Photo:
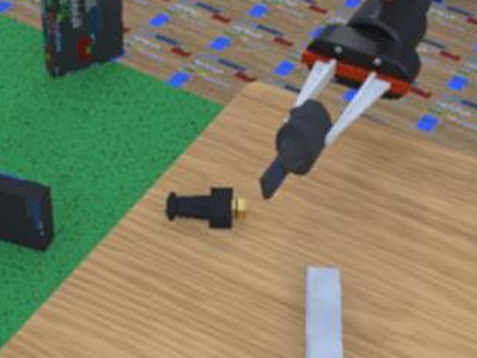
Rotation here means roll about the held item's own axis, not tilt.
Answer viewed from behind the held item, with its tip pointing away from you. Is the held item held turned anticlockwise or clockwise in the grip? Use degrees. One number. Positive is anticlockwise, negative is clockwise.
-16
